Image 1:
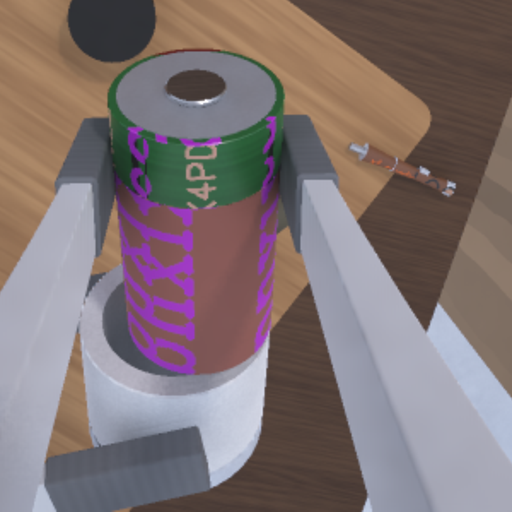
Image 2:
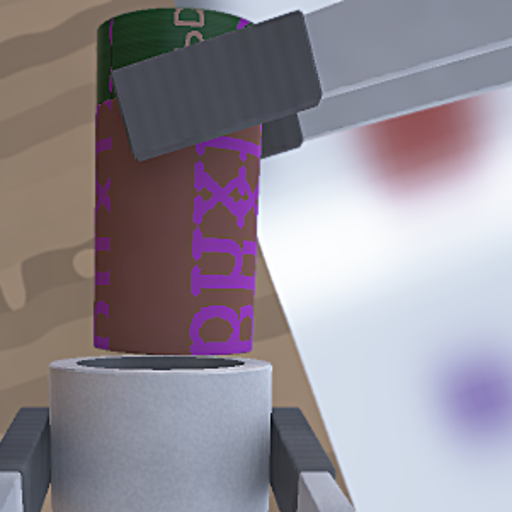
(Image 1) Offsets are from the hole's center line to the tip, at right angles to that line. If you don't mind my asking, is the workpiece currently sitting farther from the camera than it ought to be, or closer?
closer
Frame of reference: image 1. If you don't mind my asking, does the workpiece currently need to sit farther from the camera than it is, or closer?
farther
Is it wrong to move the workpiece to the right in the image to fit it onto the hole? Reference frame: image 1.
Yes
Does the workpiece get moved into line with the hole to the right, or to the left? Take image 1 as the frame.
left
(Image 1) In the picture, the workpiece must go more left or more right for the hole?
More left
